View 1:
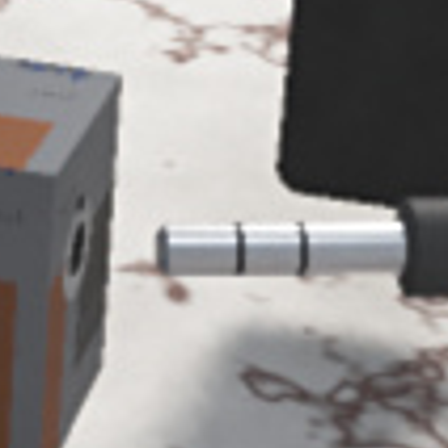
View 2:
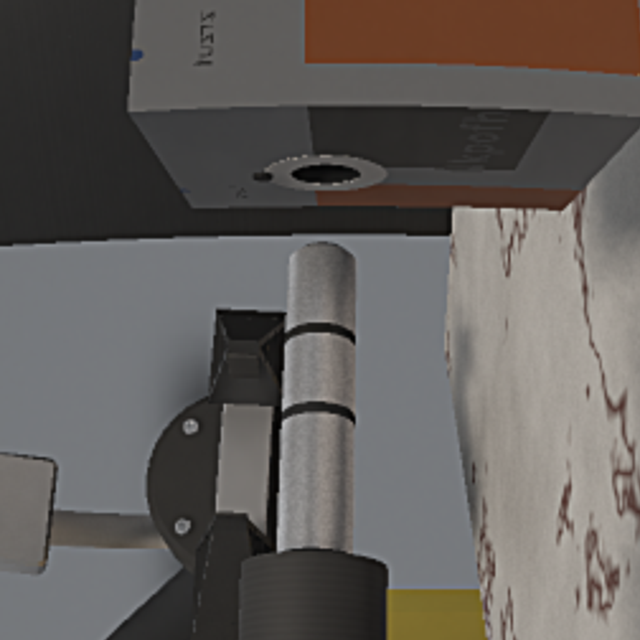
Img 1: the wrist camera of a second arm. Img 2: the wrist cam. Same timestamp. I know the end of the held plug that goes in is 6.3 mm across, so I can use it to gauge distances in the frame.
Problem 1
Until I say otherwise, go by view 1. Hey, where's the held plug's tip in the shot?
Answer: (157, 249)
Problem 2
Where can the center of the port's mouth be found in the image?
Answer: (77, 250)
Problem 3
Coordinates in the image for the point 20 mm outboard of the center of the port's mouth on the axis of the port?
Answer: (244, 279)
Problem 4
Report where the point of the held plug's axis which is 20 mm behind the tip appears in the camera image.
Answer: (323, 248)
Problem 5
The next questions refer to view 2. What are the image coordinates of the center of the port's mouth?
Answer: (325, 174)
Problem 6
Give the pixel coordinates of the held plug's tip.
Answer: (322, 254)
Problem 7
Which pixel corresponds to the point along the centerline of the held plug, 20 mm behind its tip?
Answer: (317, 453)
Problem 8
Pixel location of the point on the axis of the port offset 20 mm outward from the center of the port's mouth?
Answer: (325, 373)
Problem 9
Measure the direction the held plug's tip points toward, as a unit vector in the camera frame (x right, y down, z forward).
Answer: [0.01, -0.95, 0.32]
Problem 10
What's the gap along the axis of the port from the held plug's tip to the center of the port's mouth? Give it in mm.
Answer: 9.0 mm
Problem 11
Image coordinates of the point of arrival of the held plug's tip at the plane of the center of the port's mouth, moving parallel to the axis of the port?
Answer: (323, 164)
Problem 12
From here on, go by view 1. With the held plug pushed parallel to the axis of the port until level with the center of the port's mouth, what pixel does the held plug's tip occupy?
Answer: (84, 237)
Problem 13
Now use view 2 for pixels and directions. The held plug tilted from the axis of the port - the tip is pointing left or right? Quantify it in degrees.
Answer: 1.3° right
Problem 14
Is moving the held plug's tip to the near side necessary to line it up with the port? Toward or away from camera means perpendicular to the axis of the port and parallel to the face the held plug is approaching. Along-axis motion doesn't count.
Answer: no
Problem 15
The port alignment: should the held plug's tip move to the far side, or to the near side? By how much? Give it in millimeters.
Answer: 3.3 mm to the far side
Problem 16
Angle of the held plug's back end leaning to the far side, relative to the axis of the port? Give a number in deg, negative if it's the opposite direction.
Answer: -20.5
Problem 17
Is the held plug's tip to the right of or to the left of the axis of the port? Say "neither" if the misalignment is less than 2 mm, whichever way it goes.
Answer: neither
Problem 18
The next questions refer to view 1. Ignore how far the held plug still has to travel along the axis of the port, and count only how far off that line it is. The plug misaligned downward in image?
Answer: No
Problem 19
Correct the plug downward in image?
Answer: Yes
